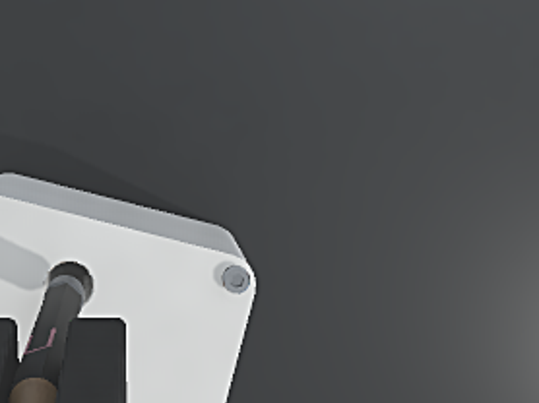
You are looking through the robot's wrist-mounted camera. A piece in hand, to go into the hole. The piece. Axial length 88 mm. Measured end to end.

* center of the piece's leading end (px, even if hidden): [65, 293]
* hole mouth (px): [69, 285]
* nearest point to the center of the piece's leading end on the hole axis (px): [67, 291]
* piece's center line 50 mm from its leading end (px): [47, 357]
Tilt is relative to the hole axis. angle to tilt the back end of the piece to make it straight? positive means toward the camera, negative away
-3°
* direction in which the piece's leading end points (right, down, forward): [-0.04, 0.00, 1.00]
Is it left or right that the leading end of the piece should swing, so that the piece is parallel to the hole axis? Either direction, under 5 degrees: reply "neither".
neither
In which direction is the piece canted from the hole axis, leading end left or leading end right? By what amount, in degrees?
left, 1 degree
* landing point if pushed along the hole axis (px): [67, 287]
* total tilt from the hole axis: 3 degrees
